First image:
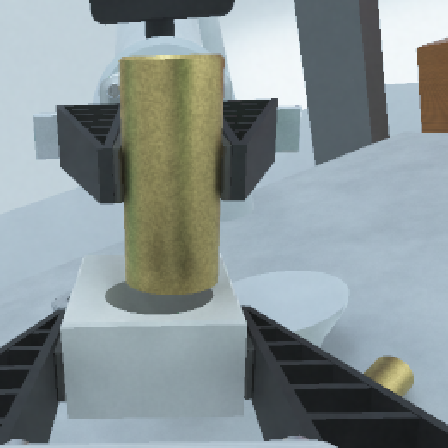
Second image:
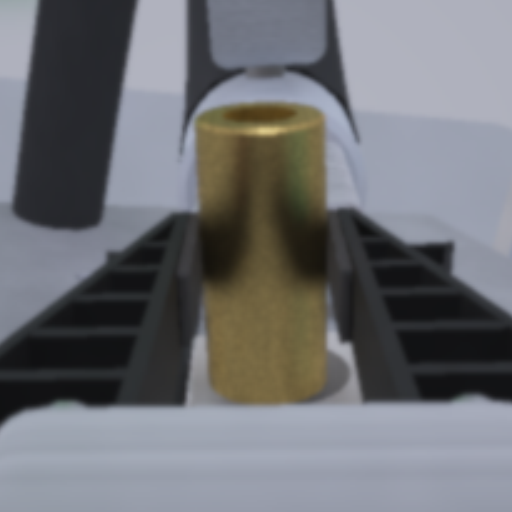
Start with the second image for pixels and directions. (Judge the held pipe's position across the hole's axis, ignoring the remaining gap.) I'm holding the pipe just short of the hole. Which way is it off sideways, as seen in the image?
Left.
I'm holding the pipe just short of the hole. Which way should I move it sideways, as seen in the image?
Right.
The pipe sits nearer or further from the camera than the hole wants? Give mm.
Nearer, 4.8 mm.
